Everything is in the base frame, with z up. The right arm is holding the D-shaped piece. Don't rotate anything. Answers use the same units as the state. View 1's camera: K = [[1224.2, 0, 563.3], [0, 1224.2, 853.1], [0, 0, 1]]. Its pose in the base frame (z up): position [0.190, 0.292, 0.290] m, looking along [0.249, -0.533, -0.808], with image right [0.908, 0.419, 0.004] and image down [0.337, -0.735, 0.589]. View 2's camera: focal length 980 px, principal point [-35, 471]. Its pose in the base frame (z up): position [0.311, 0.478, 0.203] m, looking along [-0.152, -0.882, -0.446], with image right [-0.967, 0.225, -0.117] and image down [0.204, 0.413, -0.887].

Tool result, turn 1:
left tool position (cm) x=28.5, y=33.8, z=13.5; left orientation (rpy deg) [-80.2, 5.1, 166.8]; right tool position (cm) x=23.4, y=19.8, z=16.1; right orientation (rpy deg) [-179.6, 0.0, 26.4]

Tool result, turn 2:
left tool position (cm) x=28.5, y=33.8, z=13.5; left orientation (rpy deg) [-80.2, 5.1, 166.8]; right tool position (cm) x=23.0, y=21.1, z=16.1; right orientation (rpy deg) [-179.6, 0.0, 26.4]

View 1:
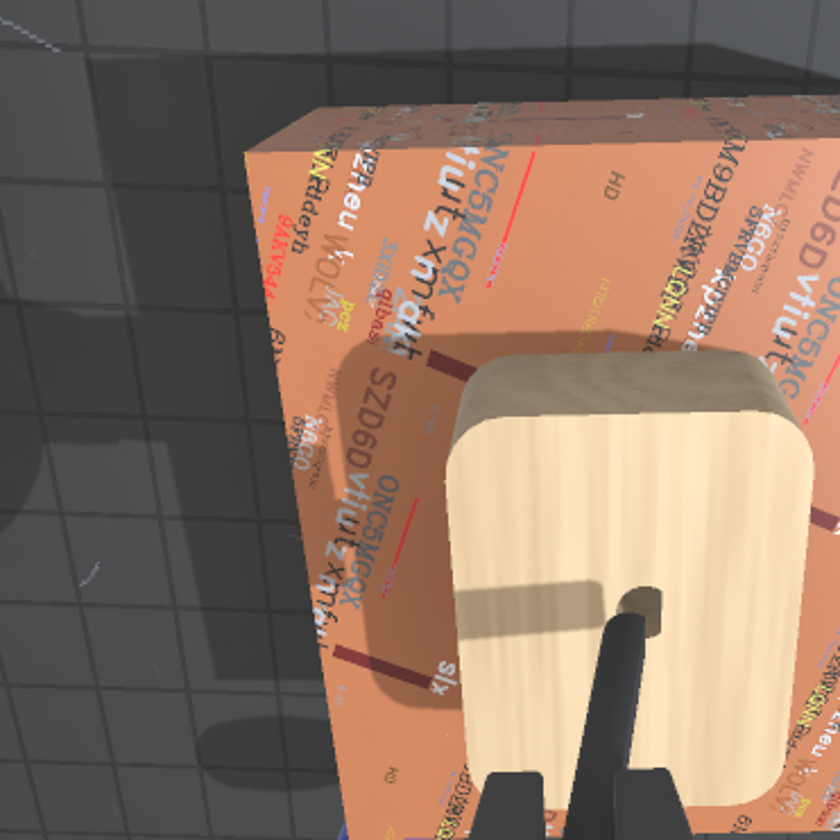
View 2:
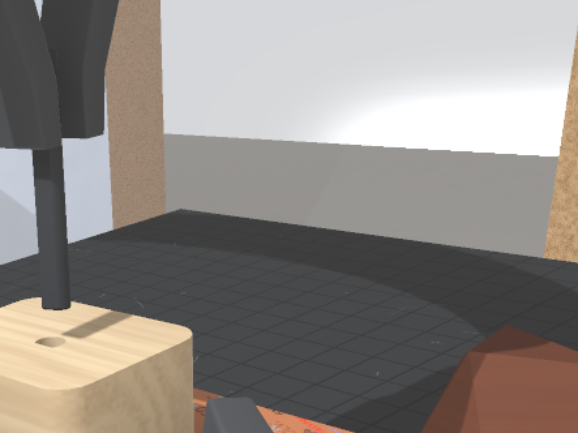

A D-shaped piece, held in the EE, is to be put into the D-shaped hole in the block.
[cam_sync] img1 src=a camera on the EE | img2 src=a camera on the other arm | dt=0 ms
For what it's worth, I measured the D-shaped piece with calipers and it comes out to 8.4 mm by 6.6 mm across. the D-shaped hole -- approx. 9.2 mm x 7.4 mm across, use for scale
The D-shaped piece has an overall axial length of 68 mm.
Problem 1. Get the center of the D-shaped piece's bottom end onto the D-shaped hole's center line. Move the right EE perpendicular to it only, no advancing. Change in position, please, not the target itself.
x=0.3, y=0.0, z=0.0

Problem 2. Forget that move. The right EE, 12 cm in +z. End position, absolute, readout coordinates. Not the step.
x=23.0, y=21.1, z=28.1
